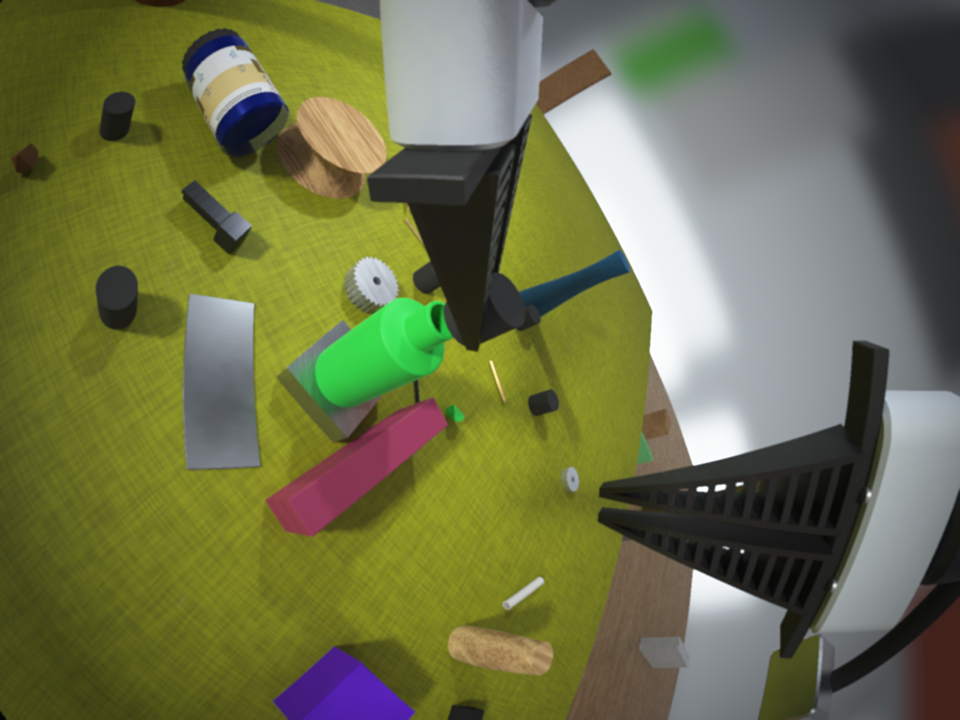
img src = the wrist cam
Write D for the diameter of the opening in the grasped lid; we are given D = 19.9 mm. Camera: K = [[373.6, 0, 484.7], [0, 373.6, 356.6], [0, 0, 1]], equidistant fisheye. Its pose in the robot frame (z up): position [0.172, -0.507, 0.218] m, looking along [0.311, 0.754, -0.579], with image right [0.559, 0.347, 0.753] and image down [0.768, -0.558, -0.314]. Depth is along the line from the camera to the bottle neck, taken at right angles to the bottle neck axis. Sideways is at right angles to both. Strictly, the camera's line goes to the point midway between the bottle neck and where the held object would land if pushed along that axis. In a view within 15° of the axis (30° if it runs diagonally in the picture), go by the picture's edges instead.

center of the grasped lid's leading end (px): [463, 321]
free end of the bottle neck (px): [443, 319]
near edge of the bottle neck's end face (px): [431, 325]
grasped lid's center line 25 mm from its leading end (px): [506, 299]
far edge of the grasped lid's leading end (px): [476, 314]
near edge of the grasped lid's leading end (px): [448, 330]
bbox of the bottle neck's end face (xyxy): [427, 300, 458, 339]
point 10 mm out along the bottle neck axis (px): [459, 311]
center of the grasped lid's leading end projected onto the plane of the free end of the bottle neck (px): [452, 327]
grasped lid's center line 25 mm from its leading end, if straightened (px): [506, 299]
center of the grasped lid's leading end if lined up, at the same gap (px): [454, 313]
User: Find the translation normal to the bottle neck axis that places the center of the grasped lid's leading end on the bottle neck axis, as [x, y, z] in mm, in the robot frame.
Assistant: [-5.7, -1.8, 0.0]
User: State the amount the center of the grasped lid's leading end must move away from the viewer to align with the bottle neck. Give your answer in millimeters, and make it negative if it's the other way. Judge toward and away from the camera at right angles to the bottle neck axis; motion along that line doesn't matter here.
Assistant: -3.1
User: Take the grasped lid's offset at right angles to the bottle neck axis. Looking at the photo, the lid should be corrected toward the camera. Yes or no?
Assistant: Yes
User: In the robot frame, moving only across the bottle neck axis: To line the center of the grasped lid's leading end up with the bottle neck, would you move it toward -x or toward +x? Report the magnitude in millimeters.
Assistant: -x, 5.7 mm
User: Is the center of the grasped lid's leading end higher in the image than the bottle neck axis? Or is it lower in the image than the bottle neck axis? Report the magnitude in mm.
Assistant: lower, 5.1 mm
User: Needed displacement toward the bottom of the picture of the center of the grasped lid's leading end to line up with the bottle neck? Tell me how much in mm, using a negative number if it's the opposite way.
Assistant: -5.1
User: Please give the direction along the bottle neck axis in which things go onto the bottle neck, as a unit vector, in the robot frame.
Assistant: [0.00, 0.00, -1.00]
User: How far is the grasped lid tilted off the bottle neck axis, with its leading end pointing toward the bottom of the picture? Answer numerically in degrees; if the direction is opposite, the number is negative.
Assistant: 0
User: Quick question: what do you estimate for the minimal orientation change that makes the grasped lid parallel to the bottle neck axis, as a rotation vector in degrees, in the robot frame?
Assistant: [0, 0, 0]
